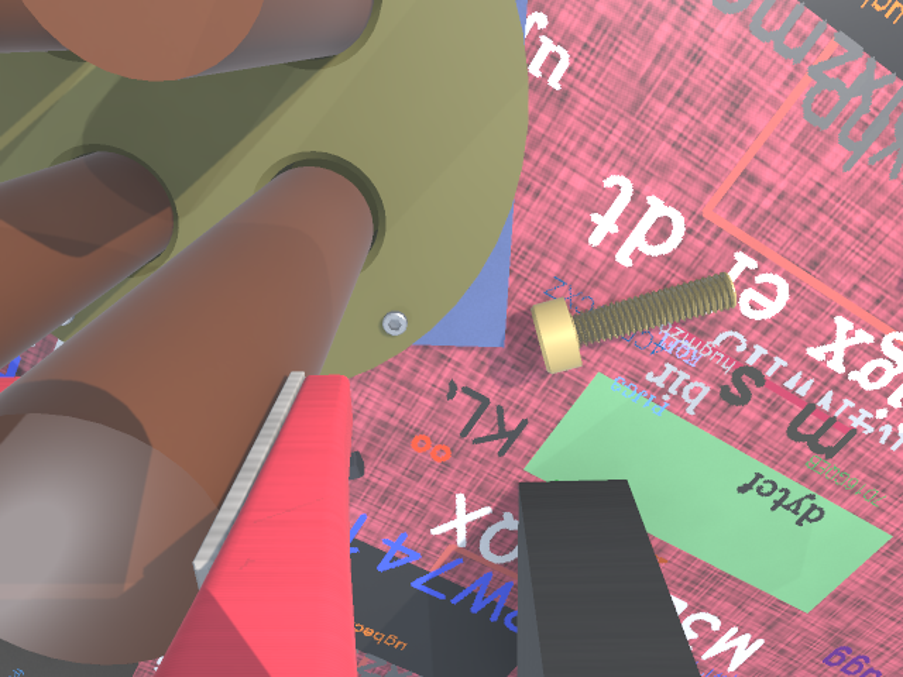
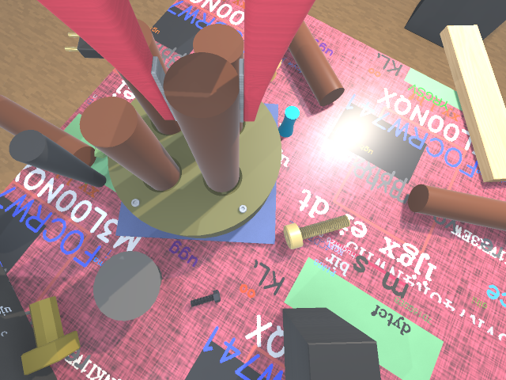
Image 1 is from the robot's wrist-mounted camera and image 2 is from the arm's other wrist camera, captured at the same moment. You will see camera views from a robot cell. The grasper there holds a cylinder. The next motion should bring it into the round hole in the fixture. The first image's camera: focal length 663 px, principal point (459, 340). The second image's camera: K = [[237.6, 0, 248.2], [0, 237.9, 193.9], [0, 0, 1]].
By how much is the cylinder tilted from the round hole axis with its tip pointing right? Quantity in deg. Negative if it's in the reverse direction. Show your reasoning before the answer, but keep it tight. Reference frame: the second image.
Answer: Tip at (221, 175)
50 mm back along its center line: (216, 150)
If it were straight, that would be at (215, 150)
The difference has a component of 0.8 px right
At about 1.63 px/mm, that's 0.8 / 1.63 = 0.5 mm
Its rear end leans asin(0.5 / 50) = 1° that way, so its tip points left
Answer: -1
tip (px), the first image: (314, 226)
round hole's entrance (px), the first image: (318, 220)
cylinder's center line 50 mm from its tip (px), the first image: (258, 302)
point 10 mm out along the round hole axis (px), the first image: (309, 231)
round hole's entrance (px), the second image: (222, 176)
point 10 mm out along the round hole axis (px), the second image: (221, 173)
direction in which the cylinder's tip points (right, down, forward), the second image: [-0.04, 0.23, 0.97]
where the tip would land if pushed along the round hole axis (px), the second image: (222, 177)
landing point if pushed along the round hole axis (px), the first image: (317, 221)
